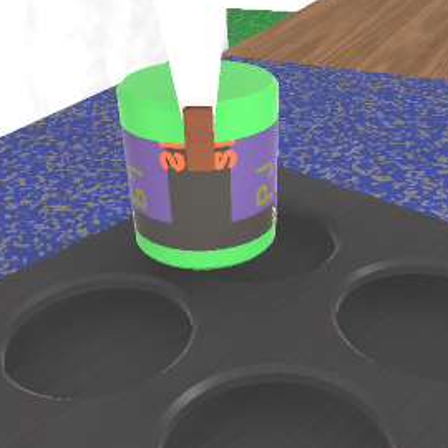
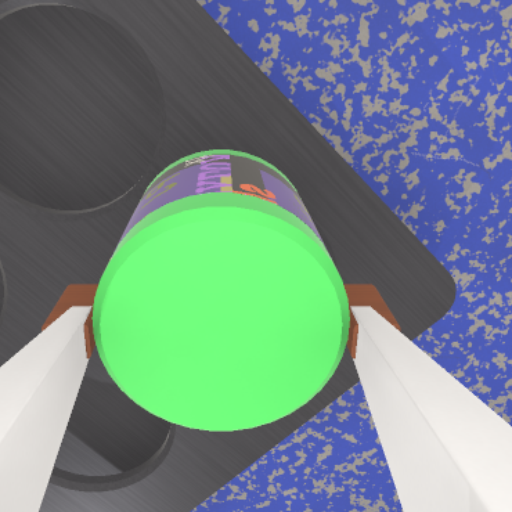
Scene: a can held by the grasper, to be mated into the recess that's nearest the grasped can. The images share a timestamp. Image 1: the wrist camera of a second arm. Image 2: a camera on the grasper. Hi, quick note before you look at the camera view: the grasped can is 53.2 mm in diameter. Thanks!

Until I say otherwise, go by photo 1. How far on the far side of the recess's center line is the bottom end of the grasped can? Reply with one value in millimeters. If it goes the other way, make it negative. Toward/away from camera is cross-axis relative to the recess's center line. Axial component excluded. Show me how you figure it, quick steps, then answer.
Photo 1: leading end at (206, 235), recess at (256, 235)
Photo 2: leading end at (221, 233), recess at (237, 285)
Let g be the gap along the axis, d the offset away from photo 1's camera, and s the offset to the right in photo 1
s ≈ -19.7 mm
In photo 1 it looks 0.6 mm out along the axis: 0.87 g + 0.49 d + 0.02 s = 0.6
In photo 2 it looks -4.4 mm across the axis (right is positive): 1.0 d - 0.02 s = -4.4
Solving: g = 3.8 mm, d = -4.8 mm
Answer: -4.8
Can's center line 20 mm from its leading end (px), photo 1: (203, 186)
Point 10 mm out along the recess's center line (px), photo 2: (237, 299)
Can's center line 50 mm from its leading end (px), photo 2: (221, 315)
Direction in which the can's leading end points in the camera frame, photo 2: [0.00, -0.34, 0.94]
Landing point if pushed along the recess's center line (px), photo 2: (221, 229)
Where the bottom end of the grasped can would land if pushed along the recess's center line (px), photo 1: (207, 244)

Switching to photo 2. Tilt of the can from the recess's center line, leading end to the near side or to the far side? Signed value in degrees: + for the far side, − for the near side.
-2
